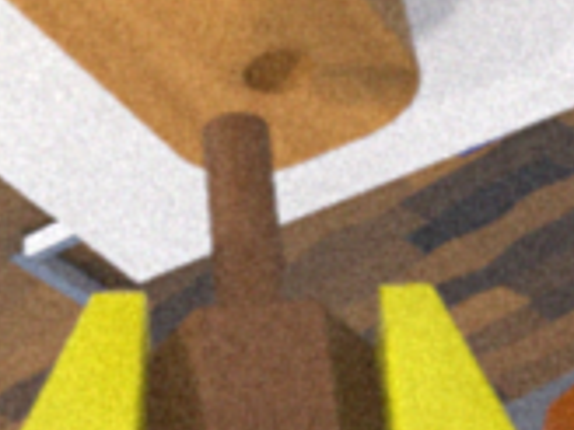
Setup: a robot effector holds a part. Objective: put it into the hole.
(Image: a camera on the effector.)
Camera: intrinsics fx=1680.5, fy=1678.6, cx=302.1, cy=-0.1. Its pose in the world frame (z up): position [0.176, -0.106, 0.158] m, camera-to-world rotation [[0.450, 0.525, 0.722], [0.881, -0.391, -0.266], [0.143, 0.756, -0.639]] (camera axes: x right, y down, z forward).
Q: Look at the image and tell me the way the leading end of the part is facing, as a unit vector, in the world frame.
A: [0.03, 0.03, -1.00]
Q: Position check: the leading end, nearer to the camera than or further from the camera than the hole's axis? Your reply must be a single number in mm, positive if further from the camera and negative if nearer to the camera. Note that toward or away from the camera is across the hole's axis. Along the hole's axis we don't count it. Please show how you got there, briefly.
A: Leading end at (235, 132), hole at (279, 72)
Gap along the axis ≈ 5.4 mm
Pushed straight in, it lands at (228, 81)
Its miss has a component of 1.1 px further from the camera
Scale that way ≈ 7.09 px/mm
Offset = 1.1 / 7.09 = 0.2 mm
Final answer: 0.2
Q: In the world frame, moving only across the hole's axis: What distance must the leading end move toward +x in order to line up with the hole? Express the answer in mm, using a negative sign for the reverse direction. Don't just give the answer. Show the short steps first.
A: Move to the right ≈ 4.5 mm, along [0.39, 0.92, 0.00]
Move further from the camera ≈ -0.2 mm, along [0.92, -0.39, 0.00]
x: 4.5 × 0.39 + -0.2 × 0.92 = 1.6 mm
Final answer: 1.6
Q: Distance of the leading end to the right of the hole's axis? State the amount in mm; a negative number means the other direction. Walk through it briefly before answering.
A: Leading end at (235, 132), hole at (279, 72)
Gap along the axis ≈ 5.4 mm
Pushed straight in, it lands at (228, 81)
Its miss has a component of 52.2 px to the left
Scale that way ≈ 11.69 px/mm
Offset = 52.2 / 11.69 = 4.5 mm
Final answer: -4.5
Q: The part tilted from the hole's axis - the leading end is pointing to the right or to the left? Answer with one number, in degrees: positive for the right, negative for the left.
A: 2
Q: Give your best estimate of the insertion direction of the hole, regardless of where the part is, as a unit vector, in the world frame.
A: [0.00, 0.00, -1.00]
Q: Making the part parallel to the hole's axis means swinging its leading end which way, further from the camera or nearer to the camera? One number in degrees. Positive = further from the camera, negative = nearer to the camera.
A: -1
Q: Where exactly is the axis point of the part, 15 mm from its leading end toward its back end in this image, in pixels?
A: (250, 286)
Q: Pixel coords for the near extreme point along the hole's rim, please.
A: (276, 49)
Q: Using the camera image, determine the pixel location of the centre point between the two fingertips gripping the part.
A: (263, 322)
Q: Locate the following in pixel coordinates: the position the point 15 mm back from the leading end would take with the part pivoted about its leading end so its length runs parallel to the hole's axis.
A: (258, 287)
